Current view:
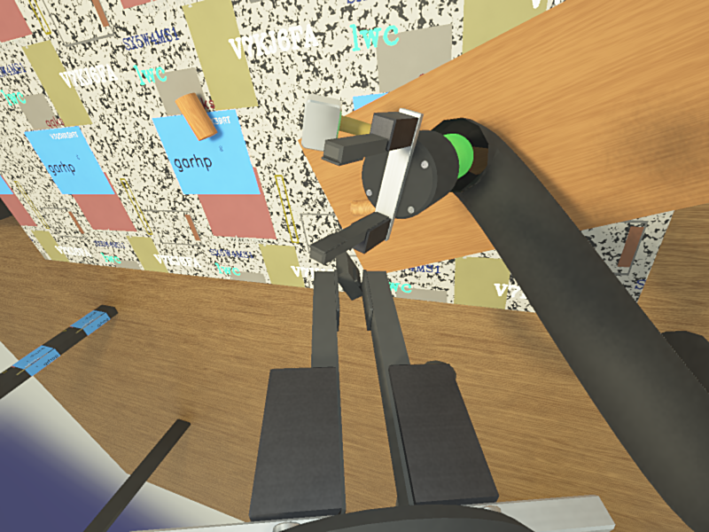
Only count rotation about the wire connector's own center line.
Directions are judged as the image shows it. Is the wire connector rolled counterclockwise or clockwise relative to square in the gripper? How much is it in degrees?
32 degrees counterclockwise
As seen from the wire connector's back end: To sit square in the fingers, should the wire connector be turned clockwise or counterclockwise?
Clockwise
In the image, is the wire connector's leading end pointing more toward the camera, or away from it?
Away
